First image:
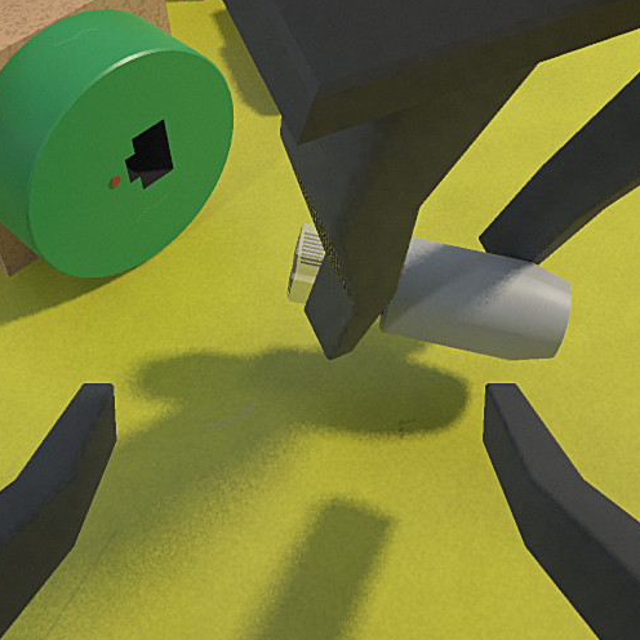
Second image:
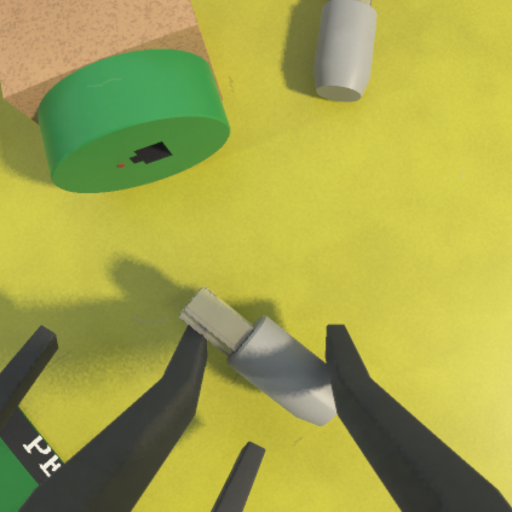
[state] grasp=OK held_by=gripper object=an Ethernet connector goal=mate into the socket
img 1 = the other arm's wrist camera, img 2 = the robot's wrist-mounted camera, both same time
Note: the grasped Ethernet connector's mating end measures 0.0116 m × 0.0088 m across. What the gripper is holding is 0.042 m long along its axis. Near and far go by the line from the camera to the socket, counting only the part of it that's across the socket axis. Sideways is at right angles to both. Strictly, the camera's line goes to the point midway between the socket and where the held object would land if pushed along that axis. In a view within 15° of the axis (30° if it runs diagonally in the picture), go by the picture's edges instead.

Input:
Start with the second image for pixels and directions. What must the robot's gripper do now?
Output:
Tilt the Ethernet connector's tail end 33 deg left and 3 deg towards the camera, pivoting on its leading end. Turn it 4 deg counterclockwise, as seen from its tail end. Shift the Ethernet connector 0.6 mm right. Then guide it straight in.
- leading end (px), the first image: (295, 262)
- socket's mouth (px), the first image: (153, 154)
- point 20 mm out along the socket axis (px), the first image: (229, 209)
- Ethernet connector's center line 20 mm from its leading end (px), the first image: (420, 289)
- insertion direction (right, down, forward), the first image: [-0.71, -0.49, 0.51]
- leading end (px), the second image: (194, 296)
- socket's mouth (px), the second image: (153, 153)
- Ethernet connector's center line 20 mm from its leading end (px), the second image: (261, 351)
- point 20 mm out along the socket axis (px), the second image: (176, 231)
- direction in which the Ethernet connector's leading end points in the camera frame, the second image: [-0.77, -0.63, 0.00]
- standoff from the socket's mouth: 35.9 mm
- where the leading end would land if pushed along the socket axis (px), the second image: (151, 154)
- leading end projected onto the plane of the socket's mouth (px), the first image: (150, 157)
